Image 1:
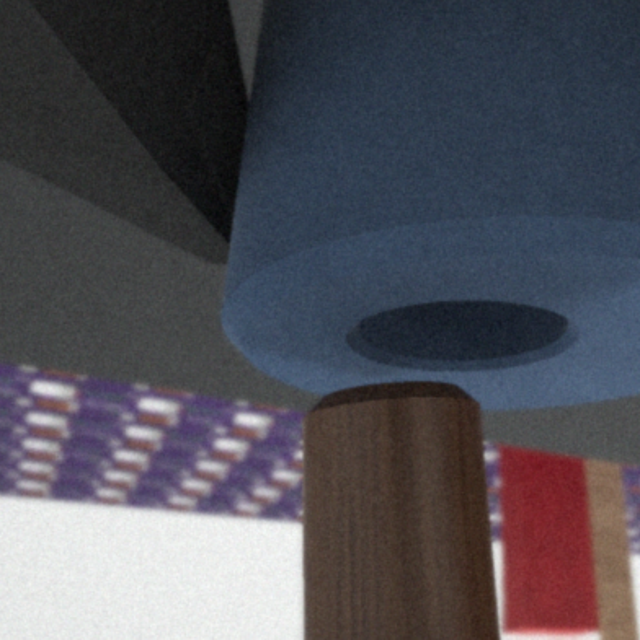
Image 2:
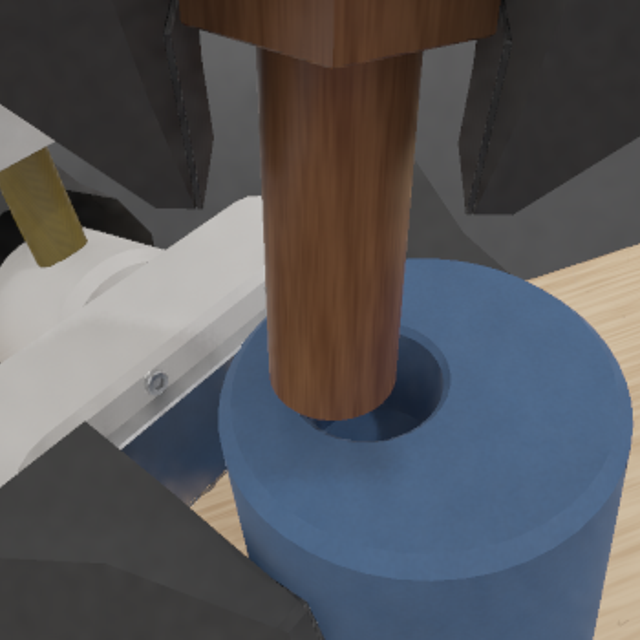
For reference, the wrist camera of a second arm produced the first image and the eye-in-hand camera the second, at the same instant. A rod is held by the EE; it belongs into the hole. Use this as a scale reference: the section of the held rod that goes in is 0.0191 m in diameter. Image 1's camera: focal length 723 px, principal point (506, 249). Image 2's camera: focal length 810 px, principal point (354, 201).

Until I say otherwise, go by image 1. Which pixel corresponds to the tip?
(392, 395)

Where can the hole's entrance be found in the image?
(463, 341)

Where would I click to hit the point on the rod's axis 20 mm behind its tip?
(401, 594)

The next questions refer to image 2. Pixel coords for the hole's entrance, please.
(369, 377)

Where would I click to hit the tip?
(332, 379)

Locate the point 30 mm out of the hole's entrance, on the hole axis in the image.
(357, 228)

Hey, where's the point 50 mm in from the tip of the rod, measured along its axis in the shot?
(338, 82)

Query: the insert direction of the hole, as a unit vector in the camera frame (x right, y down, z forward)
[0.07, 0.82, 0.57]

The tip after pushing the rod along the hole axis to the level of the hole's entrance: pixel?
(335, 406)

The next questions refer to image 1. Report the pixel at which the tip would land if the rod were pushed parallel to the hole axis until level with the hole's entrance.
(393, 342)

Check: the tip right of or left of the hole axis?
Left

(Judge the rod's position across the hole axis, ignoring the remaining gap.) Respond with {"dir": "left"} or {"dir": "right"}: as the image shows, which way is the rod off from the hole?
{"dir": "left"}

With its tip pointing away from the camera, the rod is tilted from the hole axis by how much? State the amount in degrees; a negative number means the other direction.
-4

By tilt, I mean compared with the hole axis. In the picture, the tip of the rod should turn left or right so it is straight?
right

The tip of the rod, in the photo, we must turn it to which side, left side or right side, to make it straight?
right

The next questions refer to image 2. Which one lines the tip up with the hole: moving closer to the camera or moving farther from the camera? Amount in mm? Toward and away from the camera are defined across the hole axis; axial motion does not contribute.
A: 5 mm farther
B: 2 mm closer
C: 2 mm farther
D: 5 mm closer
A
